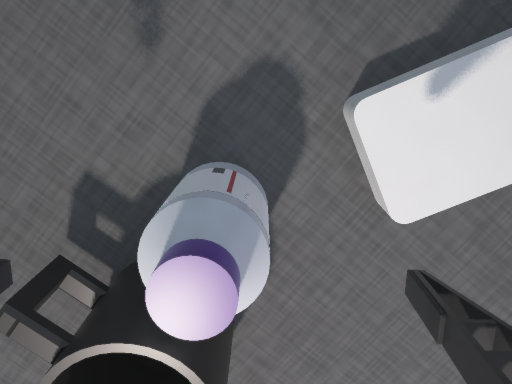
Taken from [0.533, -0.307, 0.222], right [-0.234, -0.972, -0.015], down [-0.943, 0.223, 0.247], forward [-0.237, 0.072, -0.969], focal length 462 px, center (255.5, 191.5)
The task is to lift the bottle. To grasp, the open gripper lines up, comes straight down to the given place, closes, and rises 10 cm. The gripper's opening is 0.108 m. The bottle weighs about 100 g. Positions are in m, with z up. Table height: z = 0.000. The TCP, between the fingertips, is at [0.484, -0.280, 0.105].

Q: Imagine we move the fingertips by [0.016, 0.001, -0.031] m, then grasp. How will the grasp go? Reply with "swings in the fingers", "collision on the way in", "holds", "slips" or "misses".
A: misses

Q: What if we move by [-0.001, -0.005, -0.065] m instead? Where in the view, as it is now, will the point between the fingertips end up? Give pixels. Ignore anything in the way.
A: [237, 208]

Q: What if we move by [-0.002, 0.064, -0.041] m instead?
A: [56, 270]

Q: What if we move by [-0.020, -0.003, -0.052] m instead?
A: [244, 264]

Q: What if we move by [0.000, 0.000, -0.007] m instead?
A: [211, 267]

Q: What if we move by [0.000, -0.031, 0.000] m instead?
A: [317, 252]

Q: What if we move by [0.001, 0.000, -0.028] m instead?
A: [217, 238]
